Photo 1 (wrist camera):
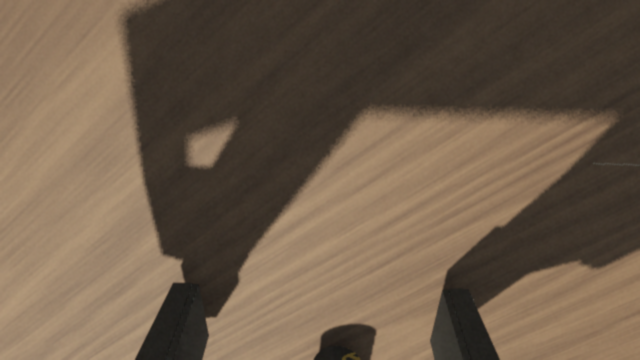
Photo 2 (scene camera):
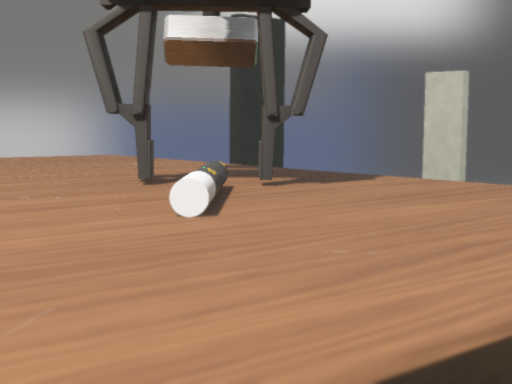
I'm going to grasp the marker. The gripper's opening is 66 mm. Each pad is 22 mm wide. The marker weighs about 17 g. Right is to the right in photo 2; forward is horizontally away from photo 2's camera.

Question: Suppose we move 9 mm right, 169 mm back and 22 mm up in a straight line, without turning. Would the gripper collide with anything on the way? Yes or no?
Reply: No
